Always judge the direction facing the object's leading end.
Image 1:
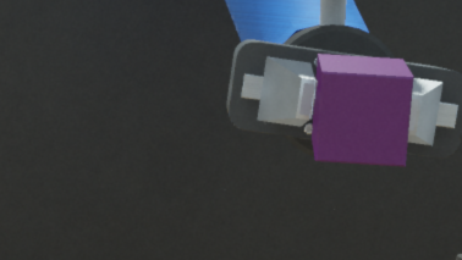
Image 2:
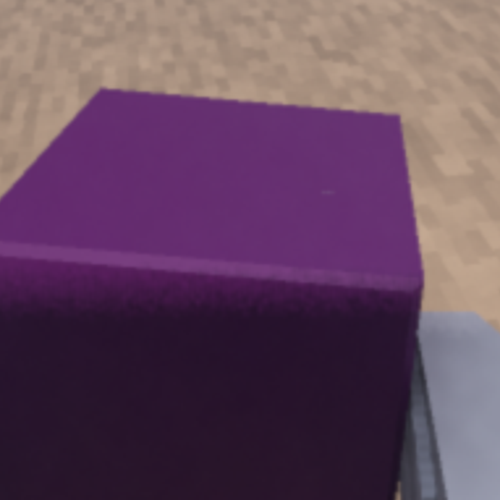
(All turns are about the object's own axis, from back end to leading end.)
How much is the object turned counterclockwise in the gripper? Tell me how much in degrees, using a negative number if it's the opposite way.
+5
